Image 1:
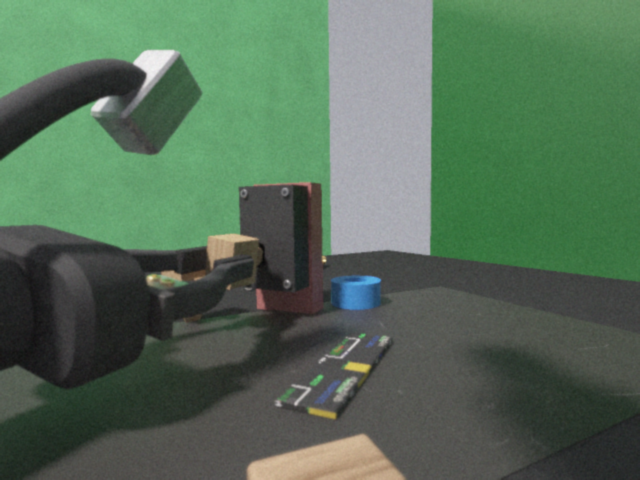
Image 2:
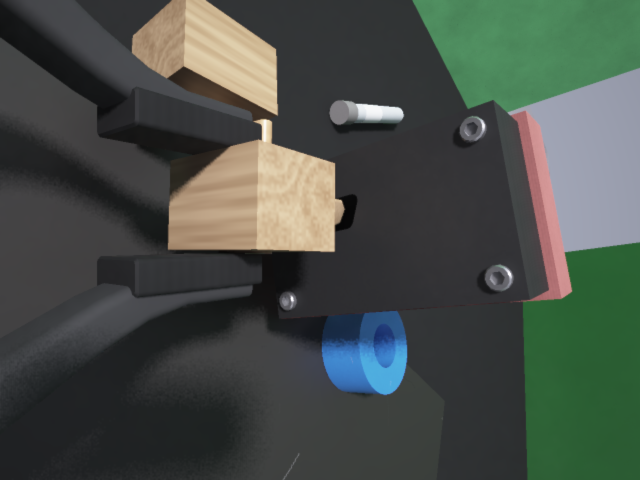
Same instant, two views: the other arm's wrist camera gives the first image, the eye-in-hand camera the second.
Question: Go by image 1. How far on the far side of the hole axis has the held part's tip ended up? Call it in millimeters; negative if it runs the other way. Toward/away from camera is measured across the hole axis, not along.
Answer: +0.1
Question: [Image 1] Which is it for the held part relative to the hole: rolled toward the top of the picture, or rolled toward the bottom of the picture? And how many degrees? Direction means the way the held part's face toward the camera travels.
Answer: 9 degrees down
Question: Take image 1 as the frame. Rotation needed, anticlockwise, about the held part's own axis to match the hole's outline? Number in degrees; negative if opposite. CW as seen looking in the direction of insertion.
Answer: +9
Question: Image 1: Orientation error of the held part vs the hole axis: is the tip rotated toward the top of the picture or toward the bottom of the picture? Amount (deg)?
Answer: 1 degree down
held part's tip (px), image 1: [259, 255]
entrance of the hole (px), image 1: [259, 254]
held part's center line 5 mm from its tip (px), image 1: [255, 256]
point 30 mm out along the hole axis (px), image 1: [234, 260]
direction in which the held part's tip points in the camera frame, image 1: [0.46, -0.08, 0.88]
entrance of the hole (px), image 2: [329, 216]
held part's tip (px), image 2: [328, 216]
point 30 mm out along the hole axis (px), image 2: [255, 211]
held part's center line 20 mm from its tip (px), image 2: [281, 210]
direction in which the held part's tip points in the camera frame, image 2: [0.62, 0.04, 0.78]
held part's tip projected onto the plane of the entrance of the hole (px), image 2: [328, 216]
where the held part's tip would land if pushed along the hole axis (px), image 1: [259, 255]
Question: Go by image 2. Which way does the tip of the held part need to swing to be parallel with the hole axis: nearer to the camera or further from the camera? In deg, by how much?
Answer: 1 degree further
